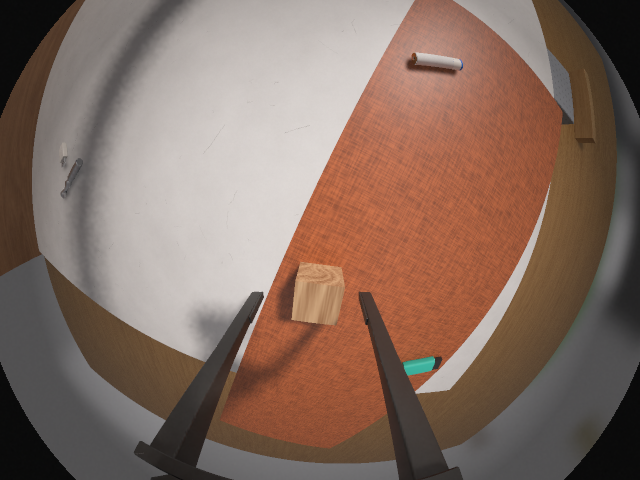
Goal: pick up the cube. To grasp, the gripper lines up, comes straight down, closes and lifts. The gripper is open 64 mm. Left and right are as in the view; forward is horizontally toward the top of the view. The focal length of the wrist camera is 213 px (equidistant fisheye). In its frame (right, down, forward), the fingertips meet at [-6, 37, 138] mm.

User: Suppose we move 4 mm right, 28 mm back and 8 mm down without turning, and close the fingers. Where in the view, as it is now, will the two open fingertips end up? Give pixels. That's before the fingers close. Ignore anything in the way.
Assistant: [275, 320] and [359, 320]

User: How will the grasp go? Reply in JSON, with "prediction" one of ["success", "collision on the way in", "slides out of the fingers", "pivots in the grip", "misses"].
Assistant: {"prediction": "misses"}
